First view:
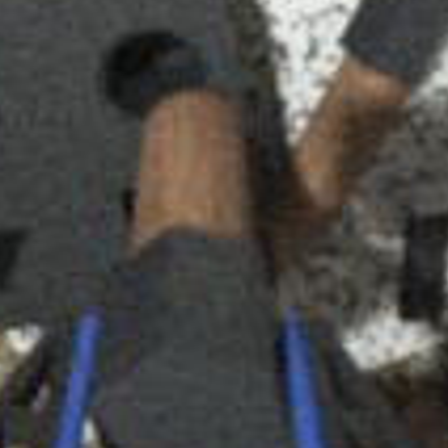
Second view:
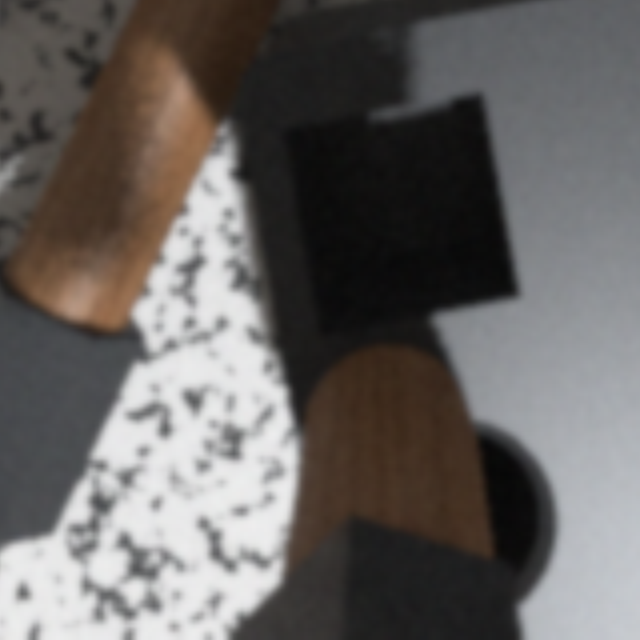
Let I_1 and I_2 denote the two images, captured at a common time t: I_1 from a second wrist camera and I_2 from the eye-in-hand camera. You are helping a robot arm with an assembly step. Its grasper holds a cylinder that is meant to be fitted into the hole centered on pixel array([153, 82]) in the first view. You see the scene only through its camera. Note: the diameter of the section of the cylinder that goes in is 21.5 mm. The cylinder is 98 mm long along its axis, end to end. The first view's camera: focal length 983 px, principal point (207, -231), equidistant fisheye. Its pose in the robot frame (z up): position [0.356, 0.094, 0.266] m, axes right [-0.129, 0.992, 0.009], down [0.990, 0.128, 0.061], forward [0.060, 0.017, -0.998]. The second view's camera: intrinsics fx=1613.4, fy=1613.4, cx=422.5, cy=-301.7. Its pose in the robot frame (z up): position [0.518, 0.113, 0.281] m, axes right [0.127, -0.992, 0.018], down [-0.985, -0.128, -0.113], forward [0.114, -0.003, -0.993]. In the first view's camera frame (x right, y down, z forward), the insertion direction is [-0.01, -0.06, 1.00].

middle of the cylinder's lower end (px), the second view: (389, 433)
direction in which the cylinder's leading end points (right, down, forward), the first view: [-0.01, -0.06, 1.00]
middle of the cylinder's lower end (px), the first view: (193, 135)
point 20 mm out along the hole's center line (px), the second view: (464, 590)
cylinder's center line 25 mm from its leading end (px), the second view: (388, 509)
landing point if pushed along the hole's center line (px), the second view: (389, 426)
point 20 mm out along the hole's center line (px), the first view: (149, 118)
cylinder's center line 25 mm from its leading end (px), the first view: (193, 187)
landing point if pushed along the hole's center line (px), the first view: (193, 130)
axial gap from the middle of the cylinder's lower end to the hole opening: 2.6 mm
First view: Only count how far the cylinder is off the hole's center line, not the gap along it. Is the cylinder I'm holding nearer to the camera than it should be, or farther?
It's farther than it should be.
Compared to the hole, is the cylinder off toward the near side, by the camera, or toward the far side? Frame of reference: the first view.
Toward the far side, 11.3 mm.
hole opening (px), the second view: (457, 522)
